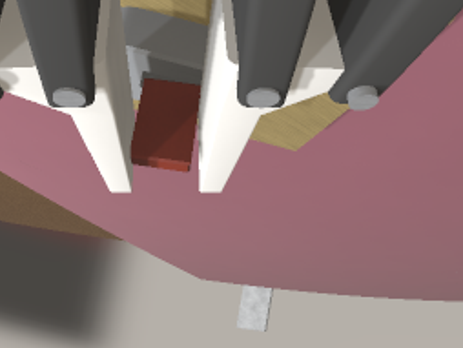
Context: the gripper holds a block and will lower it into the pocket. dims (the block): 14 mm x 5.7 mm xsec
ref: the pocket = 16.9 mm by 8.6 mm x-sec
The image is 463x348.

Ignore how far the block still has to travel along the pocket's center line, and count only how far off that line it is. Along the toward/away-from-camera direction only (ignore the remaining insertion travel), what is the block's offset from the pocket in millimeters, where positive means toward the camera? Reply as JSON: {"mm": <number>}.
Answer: {"mm": 4}
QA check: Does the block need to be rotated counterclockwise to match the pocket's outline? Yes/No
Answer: No
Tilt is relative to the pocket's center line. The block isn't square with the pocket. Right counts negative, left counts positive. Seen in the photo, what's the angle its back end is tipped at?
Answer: -2°
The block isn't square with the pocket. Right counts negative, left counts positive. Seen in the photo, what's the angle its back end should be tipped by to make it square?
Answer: 2°
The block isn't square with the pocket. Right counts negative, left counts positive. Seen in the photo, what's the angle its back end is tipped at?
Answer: -2°
